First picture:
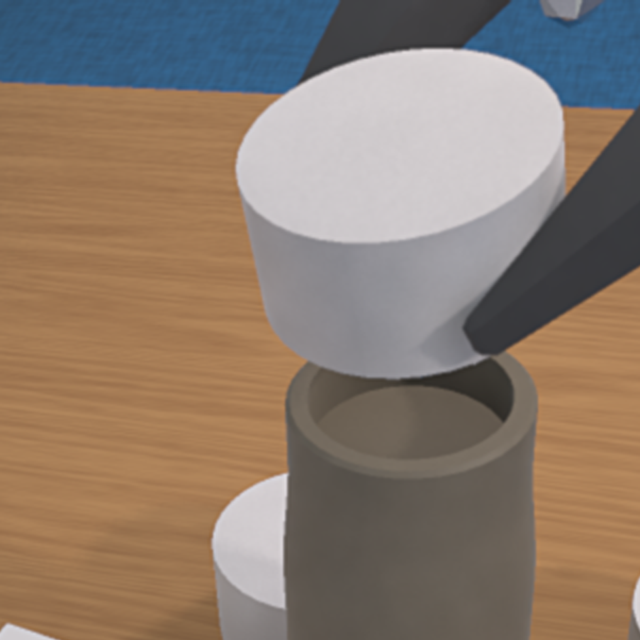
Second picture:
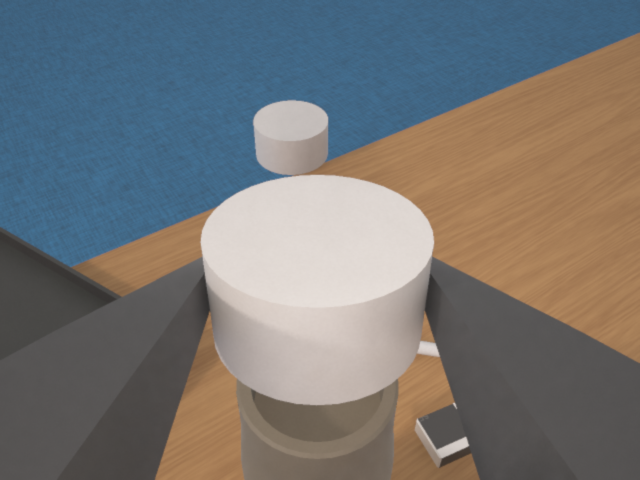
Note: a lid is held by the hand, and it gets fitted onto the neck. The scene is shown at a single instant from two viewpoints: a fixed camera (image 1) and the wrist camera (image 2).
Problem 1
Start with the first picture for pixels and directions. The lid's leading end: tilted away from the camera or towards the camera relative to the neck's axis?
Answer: away

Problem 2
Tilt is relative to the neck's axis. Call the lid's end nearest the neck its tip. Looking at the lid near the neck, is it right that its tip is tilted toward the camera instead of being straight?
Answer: No
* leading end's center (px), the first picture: (412, 277)
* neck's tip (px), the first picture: (409, 394)
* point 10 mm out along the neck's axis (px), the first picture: (409, 349)
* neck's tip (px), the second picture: (317, 379)
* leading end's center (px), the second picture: (317, 323)
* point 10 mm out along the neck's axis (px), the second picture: (317, 358)
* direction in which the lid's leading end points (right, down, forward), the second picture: [0.00, 0.82, 0.57]
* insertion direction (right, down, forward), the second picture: [0.00, 0.73, 0.68]
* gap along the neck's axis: 25 mm
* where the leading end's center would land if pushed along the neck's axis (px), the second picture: (317, 380)
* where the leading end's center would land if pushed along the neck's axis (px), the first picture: (410, 394)
